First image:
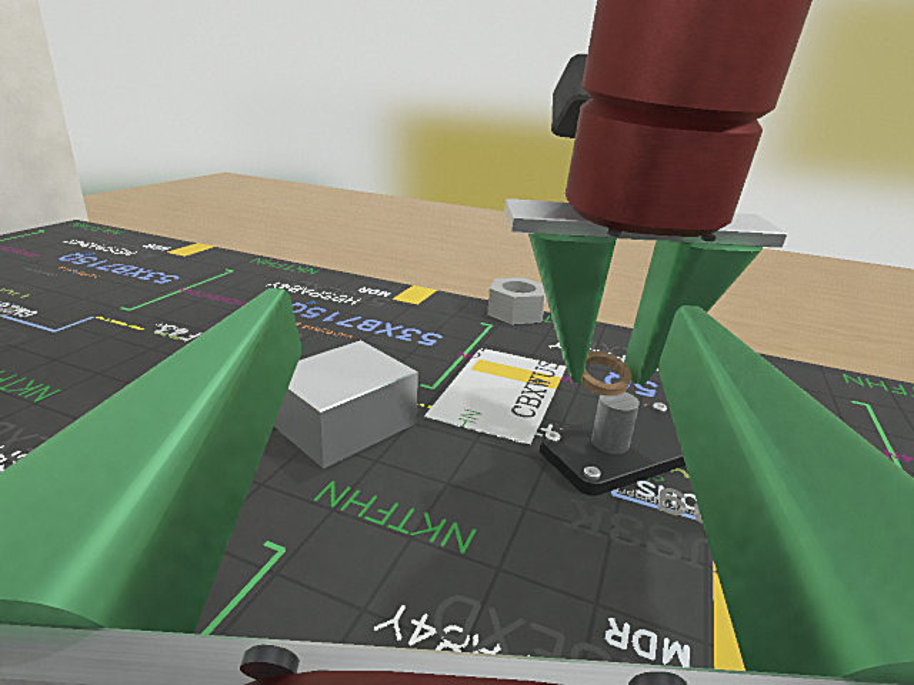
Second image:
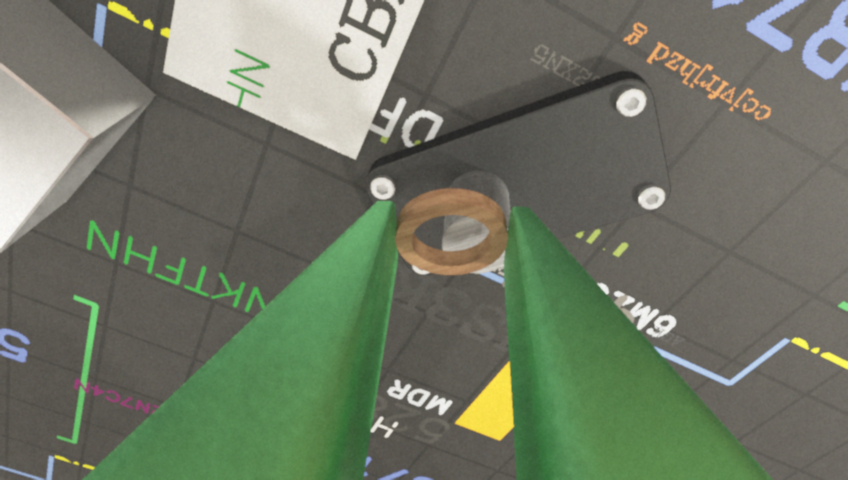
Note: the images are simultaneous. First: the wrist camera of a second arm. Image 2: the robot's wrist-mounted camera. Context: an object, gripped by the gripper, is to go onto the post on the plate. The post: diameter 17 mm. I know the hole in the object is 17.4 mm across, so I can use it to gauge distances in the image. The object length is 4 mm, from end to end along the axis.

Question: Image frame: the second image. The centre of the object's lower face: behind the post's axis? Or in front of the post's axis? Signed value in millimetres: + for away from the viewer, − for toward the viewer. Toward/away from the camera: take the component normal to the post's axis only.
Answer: -9.2
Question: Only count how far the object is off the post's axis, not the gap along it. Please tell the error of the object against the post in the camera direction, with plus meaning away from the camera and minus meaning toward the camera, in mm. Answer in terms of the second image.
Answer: -9.2 mm
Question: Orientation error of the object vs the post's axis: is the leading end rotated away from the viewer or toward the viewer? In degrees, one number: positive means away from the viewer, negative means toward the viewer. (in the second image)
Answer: -16.1
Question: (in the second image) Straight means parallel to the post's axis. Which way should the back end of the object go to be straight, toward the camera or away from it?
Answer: Toward the camera, by 16.1°.
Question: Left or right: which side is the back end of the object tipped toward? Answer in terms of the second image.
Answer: Right
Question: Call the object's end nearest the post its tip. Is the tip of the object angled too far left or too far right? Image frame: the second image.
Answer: Too far left
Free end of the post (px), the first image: (619, 399)
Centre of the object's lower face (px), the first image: (601, 376)
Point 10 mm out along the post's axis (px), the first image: (623, 379)
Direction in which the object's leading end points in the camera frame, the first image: [-0.13, 0.74, 0.65]
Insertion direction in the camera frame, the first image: [-0.06, 0.90, 0.43]
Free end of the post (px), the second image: (477, 245)
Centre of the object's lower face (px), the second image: (451, 226)
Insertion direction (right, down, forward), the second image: [0.08, -0.57, 0.82]
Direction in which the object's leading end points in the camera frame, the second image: [0.01, -0.78, 0.63]
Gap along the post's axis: 6.3 mm
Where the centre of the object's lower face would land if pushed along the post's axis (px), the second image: (452, 211)
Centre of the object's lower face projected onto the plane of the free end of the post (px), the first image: (599, 388)
